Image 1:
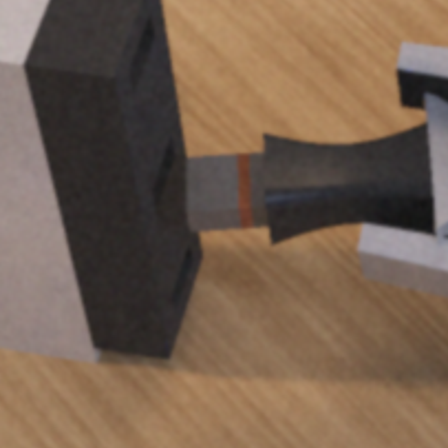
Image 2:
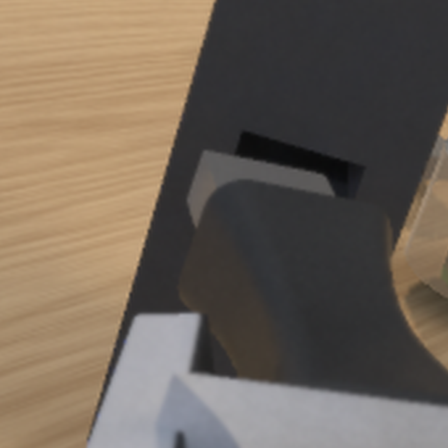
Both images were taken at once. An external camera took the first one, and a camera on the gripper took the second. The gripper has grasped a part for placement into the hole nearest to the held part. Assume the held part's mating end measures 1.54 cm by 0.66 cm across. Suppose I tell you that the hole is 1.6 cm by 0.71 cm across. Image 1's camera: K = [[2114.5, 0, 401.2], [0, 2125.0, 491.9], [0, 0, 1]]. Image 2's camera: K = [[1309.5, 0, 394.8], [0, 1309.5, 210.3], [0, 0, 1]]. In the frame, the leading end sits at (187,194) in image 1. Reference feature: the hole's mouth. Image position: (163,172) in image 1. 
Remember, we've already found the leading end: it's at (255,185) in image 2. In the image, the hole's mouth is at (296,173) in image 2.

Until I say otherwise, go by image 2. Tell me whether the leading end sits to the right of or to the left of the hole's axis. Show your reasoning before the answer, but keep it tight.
Leading end at (255,185), hole at (296,173)
Gap along the axis ≈ 6.6 mm
Pushed straight in, it lands at (258,162)
Its miss has a component of 38.2 px to the left
Scale that way ≈ 8.1 px/mm
Offset = 38.2 / 8.1 = 4.7 mm
Answer: left
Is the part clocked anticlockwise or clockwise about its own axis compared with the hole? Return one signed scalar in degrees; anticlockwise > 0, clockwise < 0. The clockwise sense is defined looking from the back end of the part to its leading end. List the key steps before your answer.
Across its leading end, its midline runs from (196,173) to (312,196)
Matched to the hole, that would run from (196,175) to (312,194)
So it's rolled about 2° clockwise
Answer: -2
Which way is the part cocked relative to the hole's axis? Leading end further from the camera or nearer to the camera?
nearer
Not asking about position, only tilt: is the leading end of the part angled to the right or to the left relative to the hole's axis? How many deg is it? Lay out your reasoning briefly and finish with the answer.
Leading end at (255,185)
30 mm back along its center line: (314,326)
If it were straight, that would be at (236,313)
The difference has a component of 78.6 px to the right
At about 10.09 px/mm, that's 78.6 / 10.09 = 7.8 mm
Its back end leans asin(7.8 / 30) = 15° that way, so its leading end points to the left
Answer: left, 15°
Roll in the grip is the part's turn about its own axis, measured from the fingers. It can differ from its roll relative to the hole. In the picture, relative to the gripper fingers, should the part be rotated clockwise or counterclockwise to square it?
It should be rotated counterclockwise.
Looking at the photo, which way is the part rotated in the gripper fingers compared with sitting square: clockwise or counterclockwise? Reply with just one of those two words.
clockwise
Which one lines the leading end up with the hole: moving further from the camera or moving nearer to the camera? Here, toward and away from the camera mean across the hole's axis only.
further
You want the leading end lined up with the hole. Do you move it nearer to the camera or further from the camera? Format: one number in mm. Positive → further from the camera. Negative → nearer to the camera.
0.9
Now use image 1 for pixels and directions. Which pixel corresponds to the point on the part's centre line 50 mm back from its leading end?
(422,179)
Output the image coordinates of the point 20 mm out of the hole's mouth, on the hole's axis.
(254,186)
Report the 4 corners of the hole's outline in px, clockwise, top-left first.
(171,133), (175,155), (156,212), (151,190)
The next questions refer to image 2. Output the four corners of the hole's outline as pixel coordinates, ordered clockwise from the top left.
(242,129), (366,166), (348,215), (226,180)
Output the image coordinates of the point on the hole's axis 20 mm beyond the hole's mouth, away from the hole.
(290,248)
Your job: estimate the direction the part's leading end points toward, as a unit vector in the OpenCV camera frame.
[-0.28, -0.49, 0.82]
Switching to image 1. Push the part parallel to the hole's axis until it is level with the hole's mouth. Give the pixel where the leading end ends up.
(157,190)
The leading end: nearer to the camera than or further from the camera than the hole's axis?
nearer
